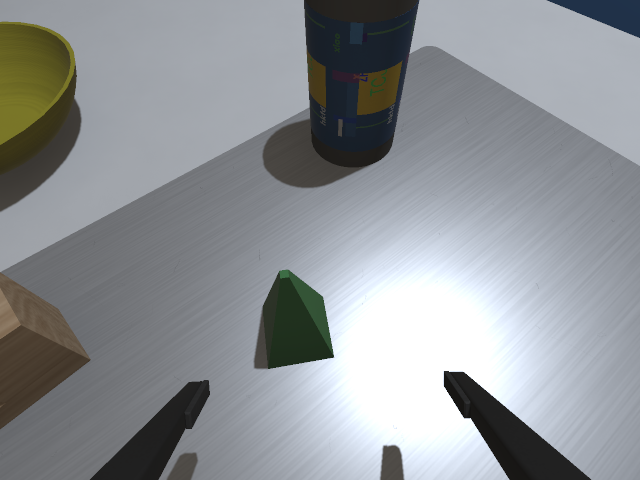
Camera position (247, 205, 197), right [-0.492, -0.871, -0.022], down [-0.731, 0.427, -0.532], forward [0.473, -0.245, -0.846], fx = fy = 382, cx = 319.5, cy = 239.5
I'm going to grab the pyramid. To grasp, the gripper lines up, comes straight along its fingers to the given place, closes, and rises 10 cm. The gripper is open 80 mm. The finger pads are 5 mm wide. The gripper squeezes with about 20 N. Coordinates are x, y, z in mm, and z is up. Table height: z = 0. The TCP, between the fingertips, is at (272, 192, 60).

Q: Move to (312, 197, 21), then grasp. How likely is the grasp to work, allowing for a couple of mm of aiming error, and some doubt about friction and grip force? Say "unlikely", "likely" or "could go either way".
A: likely
